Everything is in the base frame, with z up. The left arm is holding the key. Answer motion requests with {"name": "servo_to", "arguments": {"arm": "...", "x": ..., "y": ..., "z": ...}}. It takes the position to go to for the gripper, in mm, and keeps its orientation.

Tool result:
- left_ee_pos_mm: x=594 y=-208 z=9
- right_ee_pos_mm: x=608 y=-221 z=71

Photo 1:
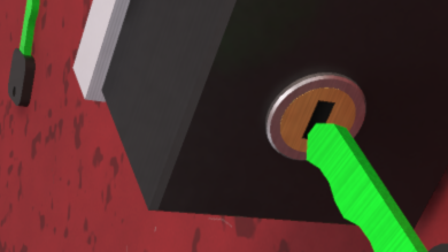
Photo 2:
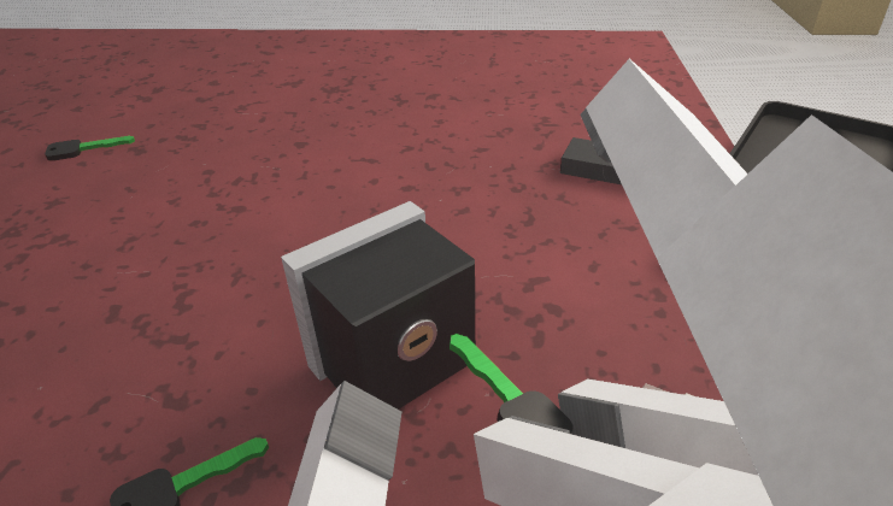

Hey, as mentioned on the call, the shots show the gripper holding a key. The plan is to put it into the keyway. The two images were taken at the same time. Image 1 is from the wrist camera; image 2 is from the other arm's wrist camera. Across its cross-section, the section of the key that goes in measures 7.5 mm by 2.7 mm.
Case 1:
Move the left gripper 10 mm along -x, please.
{"name": "servo_to", "arguments": {"arm": "left", "x": 584, "y": -208, "z": 9}}
